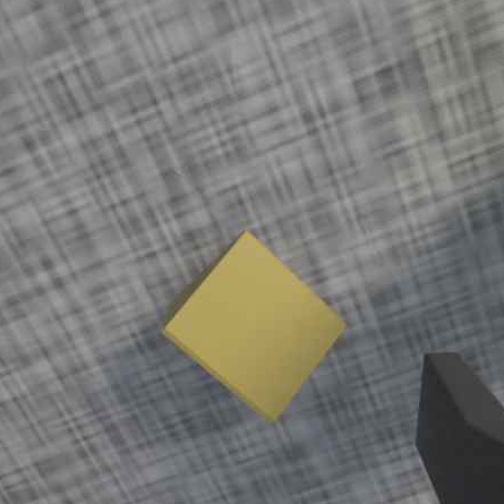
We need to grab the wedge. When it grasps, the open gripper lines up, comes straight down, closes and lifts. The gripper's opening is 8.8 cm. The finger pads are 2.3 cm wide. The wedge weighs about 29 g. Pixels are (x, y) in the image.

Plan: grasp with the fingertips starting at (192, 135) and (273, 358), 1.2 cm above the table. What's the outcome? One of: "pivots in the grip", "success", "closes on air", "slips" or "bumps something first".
bumps something first
